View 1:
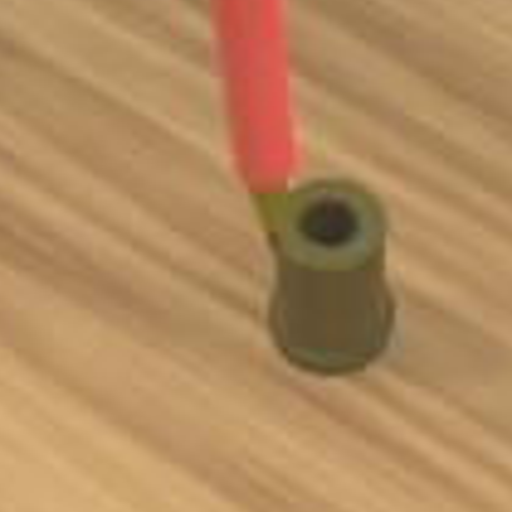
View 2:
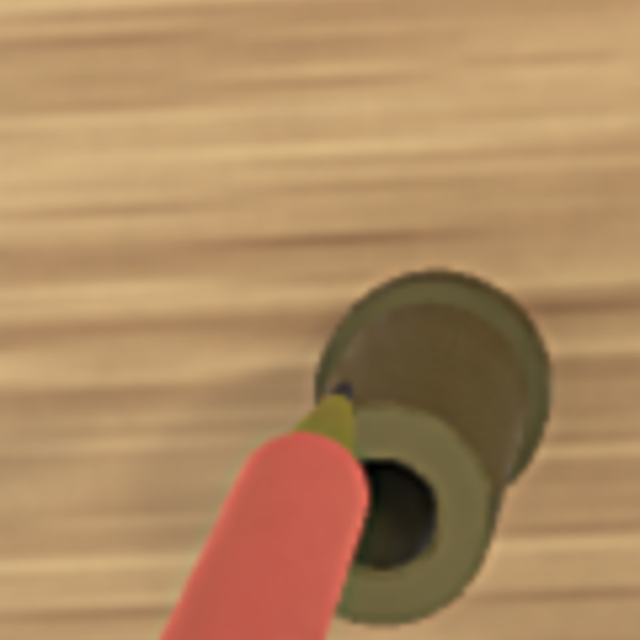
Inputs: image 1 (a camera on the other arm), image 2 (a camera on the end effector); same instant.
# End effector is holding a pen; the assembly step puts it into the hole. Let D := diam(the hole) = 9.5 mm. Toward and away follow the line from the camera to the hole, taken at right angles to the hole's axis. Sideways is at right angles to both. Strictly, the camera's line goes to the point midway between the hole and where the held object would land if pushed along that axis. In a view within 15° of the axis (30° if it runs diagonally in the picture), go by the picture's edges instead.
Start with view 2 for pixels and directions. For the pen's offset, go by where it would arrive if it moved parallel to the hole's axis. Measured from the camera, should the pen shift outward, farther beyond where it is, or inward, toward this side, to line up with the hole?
Outward
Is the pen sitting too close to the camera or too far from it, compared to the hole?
Too close
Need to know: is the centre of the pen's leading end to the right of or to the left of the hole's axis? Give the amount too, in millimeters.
left, 7 mm
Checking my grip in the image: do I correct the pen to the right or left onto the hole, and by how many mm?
Right, 7 mm
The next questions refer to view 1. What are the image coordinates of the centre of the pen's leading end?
(274, 248)
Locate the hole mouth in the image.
(329, 221)
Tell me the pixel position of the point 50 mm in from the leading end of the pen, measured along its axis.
(246, 18)
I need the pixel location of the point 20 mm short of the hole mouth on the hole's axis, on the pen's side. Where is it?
(327, 146)
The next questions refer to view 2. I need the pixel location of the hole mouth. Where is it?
(380, 517)
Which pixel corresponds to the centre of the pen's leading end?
(345, 386)
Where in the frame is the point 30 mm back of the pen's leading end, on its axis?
(277, 556)
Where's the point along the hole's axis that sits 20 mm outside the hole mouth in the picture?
(332, 629)
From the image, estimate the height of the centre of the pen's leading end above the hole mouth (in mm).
9 mm
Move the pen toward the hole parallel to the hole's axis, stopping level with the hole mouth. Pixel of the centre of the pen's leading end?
(366, 348)
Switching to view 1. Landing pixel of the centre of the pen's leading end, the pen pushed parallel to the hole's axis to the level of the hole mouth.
(276, 280)
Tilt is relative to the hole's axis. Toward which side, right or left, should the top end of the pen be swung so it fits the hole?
right
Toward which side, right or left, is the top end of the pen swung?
left
